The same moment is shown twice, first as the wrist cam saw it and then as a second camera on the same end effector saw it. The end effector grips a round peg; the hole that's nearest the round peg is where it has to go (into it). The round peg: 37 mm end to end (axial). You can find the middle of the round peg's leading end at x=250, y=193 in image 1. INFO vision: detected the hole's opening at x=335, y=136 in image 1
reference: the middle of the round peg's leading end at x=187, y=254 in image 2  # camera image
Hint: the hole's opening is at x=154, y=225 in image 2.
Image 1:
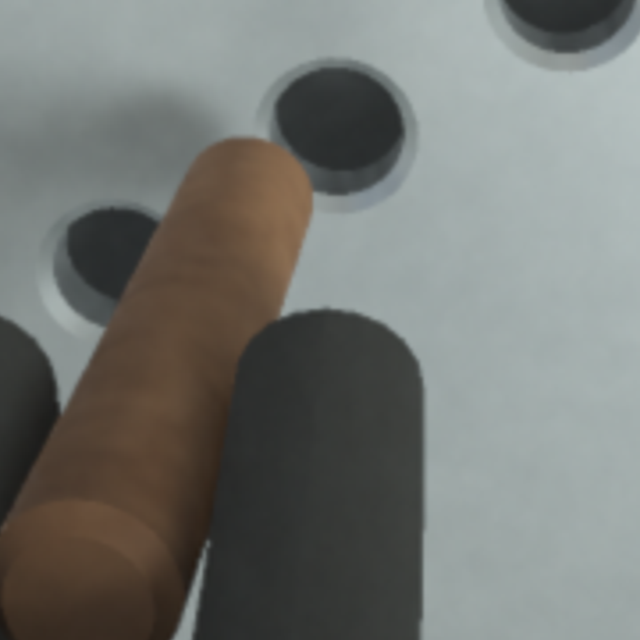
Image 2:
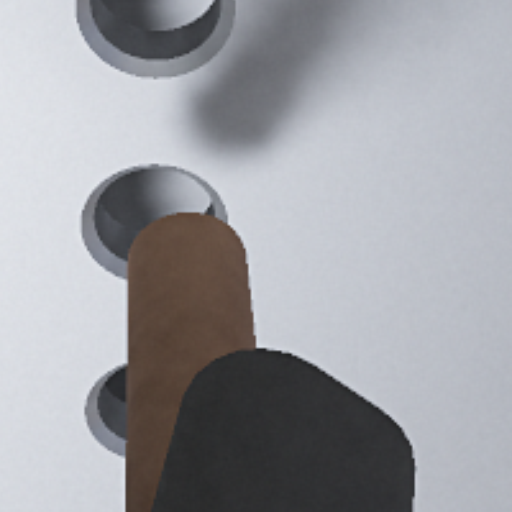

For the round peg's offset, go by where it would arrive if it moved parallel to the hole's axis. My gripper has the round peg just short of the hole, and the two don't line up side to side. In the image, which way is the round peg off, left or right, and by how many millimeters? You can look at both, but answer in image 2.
Right, 2 mm
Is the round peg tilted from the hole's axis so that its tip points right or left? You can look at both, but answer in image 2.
left
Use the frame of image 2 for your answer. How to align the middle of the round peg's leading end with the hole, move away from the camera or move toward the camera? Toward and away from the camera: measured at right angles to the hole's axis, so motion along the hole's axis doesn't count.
away
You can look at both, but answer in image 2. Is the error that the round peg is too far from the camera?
No
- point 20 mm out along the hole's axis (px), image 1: x=309, y=285
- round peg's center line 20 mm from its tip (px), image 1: x=176, y=368
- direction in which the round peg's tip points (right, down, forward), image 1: [0.12, -0.24, 0.96]
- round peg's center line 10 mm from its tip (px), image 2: x=192, y=356
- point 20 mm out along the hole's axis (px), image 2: x=147, y=438
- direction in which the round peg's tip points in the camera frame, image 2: [-0.12, -0.48, 0.87]
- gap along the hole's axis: 8 mm
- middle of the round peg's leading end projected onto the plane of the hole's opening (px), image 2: x=187, y=180
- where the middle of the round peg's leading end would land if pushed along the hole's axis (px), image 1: x=264, y=140
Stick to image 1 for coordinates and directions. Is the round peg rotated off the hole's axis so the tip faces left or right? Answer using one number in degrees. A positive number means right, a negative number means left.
2.9
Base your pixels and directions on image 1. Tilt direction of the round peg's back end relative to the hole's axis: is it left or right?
left
